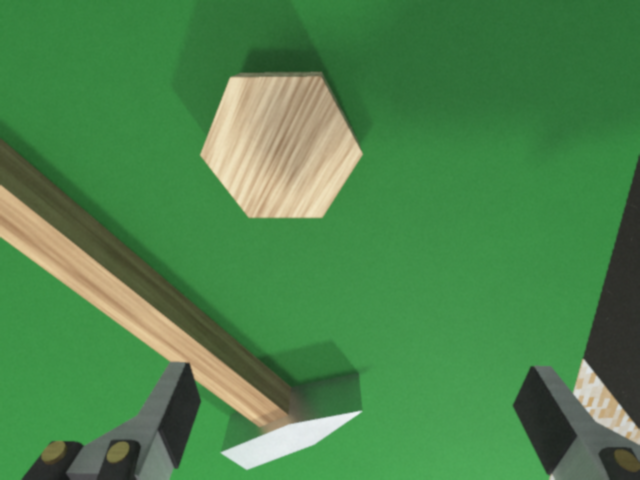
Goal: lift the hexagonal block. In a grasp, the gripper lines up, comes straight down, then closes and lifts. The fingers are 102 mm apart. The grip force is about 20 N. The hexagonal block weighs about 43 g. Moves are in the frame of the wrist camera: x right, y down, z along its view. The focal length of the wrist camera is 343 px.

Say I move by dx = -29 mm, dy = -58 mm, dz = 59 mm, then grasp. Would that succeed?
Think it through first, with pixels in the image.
Open fingertips: (181, 213) and (389, 213)
Their height above the table: 26 mm
Way in: clear.
Between the pads: nothing. They close 6 mm short of it.
Answer: No.
